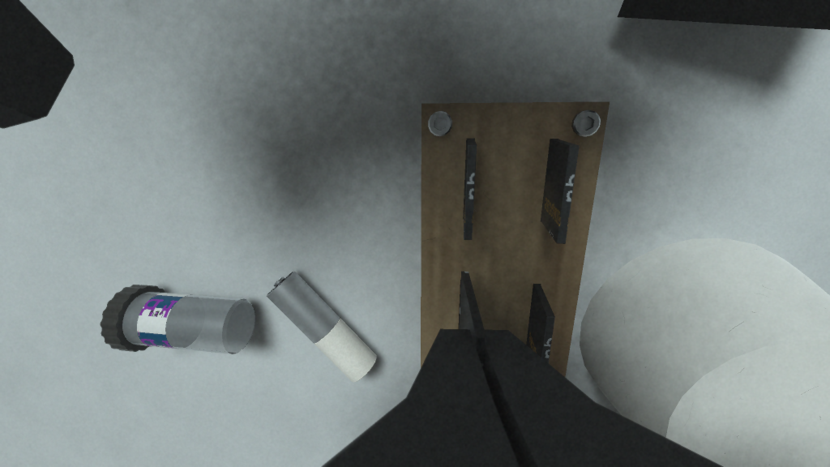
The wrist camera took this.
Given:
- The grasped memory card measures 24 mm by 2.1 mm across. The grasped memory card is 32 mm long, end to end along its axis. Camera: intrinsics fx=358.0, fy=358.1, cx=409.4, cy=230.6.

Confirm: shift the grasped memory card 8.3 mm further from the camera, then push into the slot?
Not yet. Tilt the grasped memory card's tail end 6 degrees to the left, pivoting on its leading end. Then make that move, and push it straight in.
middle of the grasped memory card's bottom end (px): (463, 307)
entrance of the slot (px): (462, 312)
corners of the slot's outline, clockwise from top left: (460, 279), (467, 279), (464, 343), (457, 342)
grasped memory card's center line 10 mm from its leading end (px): (466, 326)
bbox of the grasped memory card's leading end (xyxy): [458, 271, 468, 341]
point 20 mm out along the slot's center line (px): (462, 349)
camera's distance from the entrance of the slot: 12.5 cm
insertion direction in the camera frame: [0.14, -0.32, 0.94]
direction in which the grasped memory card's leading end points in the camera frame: [0.04, -0.32, 0.95]
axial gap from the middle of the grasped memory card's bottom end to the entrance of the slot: 10.8 mm
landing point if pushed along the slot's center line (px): (463, 290)
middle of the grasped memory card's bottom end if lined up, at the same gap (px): (462, 330)
